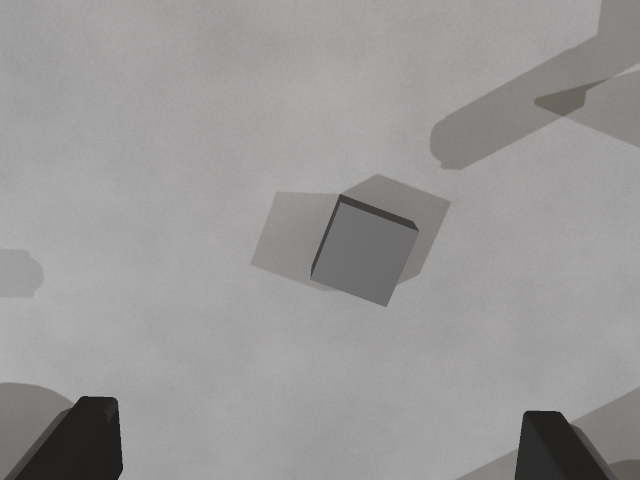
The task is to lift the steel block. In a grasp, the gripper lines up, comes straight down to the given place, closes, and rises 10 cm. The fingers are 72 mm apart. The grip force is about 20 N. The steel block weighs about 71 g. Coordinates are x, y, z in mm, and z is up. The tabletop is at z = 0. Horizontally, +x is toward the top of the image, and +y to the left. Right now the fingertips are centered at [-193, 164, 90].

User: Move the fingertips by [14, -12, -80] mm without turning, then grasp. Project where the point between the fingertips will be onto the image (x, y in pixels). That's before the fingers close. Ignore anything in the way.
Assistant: [361, 247]

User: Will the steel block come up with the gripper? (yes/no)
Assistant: yes
